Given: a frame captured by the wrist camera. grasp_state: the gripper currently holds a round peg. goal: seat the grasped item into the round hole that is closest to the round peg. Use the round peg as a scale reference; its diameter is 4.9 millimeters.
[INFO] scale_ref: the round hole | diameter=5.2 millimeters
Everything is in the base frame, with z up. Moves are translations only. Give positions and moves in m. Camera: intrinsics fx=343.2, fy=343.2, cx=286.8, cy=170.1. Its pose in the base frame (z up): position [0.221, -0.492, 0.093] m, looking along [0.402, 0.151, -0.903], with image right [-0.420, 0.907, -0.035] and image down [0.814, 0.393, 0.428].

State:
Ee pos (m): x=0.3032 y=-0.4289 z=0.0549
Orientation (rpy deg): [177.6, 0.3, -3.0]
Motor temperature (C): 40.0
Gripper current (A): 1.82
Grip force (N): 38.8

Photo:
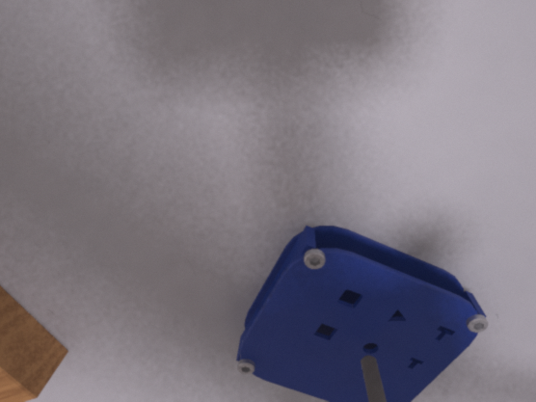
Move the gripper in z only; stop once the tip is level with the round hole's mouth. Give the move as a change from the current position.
x=0.0000 y=0.0000 z=-0.0052
